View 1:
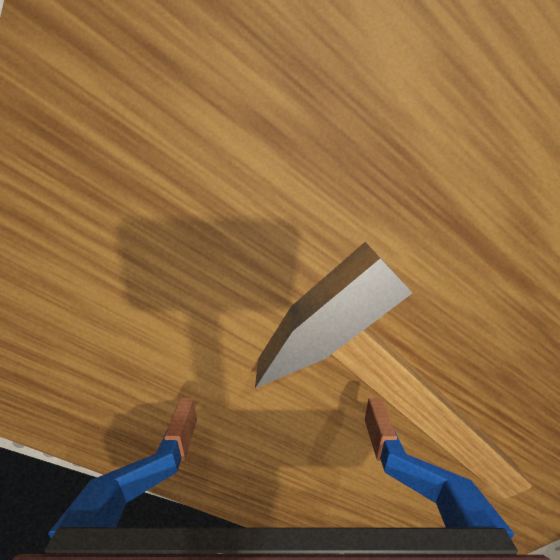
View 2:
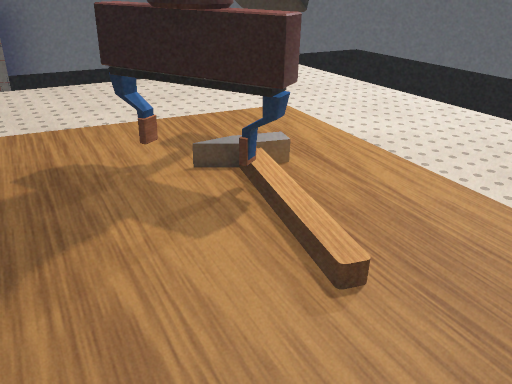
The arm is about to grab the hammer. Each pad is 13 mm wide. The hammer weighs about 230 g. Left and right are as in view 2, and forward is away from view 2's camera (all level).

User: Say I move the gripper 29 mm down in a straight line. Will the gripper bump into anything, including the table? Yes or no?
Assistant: Yes
